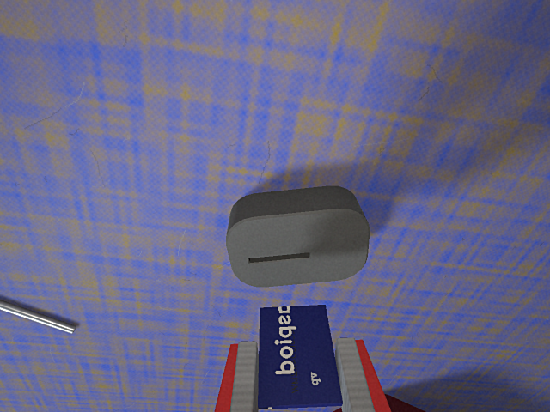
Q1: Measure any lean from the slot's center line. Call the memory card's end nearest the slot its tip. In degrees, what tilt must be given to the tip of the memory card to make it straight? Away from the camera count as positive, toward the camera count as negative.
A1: +4.6°

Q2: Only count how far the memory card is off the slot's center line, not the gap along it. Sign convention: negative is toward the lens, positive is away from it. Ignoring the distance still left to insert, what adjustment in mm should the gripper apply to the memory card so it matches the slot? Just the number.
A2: -8.6

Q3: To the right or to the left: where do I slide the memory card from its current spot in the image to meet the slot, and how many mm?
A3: To the left, 3.6 mm

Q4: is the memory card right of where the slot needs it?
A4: yes

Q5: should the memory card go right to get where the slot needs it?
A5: no

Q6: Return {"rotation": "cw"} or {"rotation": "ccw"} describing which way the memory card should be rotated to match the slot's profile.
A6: {"rotation": "ccw"}

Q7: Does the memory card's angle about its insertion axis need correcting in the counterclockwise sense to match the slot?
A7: Yes.

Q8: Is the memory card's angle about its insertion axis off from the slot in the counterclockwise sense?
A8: No.
